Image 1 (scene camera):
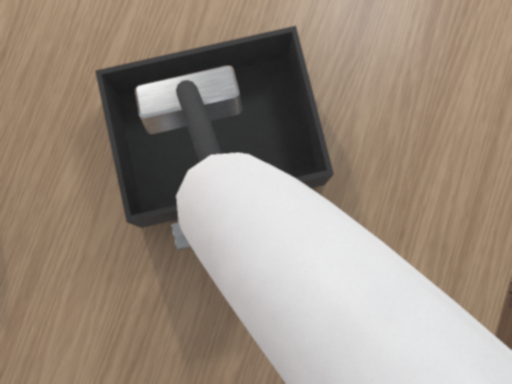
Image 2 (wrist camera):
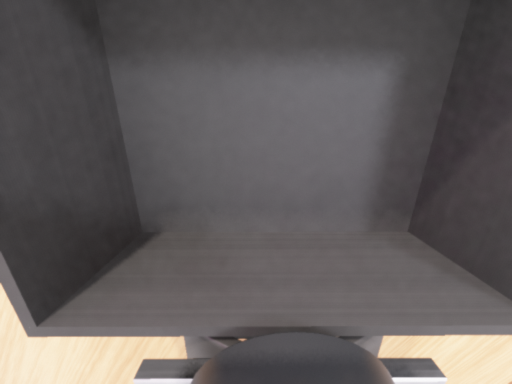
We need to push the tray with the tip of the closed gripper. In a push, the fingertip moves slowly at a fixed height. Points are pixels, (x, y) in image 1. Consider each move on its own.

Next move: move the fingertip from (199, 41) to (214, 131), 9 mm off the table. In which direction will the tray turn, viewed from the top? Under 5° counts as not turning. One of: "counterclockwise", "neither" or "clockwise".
neither

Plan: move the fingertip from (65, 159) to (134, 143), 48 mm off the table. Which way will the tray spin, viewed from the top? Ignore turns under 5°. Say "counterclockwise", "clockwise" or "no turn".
no turn

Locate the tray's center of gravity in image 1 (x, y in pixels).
(216, 132)

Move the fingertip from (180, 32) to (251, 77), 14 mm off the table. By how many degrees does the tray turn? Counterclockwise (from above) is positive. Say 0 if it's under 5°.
-16

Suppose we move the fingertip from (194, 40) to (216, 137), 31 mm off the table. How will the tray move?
It slides along with almost no turn.

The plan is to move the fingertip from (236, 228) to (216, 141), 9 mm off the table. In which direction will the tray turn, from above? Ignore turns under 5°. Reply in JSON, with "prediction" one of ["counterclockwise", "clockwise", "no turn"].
{"prediction": "no turn"}

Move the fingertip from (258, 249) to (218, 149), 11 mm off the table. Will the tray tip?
No

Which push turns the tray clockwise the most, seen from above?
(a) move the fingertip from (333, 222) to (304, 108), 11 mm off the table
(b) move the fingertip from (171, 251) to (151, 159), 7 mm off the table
(b)

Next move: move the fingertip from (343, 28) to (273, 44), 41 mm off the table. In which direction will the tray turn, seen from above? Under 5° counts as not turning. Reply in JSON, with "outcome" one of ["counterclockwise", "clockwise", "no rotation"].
{"outcome": "counterclockwise"}

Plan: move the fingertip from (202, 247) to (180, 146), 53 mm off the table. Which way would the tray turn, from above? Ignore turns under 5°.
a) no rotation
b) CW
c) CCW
b

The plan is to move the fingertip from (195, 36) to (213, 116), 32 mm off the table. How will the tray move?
It slides along with almost no turn.
